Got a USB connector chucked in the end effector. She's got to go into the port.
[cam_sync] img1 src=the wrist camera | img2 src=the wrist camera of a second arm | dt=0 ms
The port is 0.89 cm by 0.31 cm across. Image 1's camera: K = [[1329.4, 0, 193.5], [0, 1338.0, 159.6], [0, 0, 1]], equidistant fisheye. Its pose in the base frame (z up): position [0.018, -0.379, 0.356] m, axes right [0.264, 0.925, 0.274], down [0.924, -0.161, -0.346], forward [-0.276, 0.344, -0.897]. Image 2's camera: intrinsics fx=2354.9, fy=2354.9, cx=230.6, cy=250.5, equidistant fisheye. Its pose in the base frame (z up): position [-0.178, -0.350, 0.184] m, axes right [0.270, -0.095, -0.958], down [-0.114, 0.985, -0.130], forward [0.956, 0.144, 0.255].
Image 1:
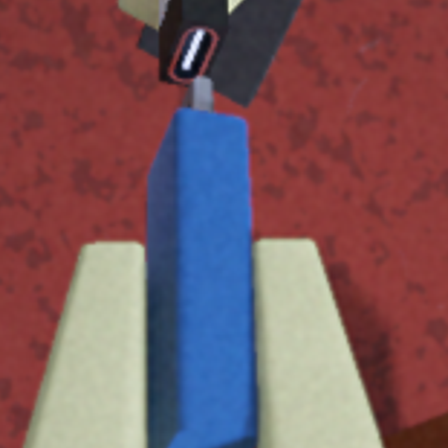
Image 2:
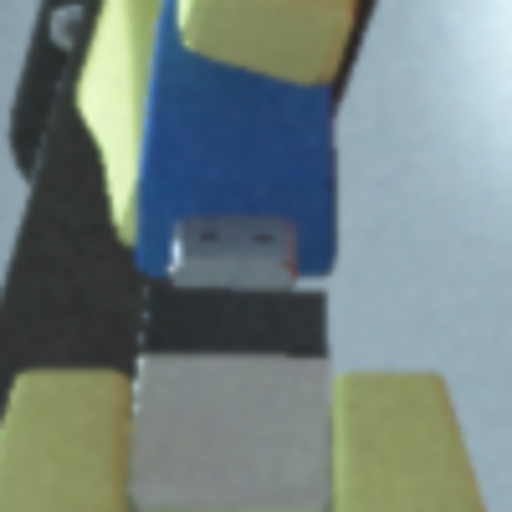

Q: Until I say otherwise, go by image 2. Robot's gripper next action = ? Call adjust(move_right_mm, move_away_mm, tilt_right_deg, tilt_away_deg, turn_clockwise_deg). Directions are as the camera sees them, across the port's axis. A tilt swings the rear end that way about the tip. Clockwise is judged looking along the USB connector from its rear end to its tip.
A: adjust(0.3, 0.0, 0, 0, 0)
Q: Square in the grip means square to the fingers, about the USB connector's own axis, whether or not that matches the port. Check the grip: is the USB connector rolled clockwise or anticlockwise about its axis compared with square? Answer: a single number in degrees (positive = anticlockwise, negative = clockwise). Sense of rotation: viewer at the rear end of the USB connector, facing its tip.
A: -16
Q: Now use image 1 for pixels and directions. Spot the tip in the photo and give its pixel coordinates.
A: (194, 98)
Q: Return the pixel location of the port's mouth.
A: (192, 55)
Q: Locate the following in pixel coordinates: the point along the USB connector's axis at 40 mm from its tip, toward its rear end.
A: (200, 421)
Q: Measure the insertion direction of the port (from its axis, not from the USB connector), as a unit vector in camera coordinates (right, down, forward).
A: [-0.02, -0.80, 0.60]
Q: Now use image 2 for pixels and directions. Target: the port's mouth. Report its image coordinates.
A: (236, 327)
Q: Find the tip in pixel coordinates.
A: (234, 277)
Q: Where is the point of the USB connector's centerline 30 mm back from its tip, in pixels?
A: (241, 97)
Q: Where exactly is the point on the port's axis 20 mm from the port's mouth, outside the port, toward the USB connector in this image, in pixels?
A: (241, 191)
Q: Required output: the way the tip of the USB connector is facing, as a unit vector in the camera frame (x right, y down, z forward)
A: [-0.02, 0.46, -0.89]
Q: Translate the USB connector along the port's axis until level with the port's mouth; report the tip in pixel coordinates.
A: (232, 326)
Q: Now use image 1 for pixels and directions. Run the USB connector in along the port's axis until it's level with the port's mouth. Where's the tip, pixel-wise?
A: (193, 53)
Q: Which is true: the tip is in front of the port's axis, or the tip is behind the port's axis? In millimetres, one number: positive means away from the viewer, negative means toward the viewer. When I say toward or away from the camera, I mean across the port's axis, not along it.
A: 0
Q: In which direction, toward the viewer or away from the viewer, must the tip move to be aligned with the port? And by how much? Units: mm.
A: 0 mm
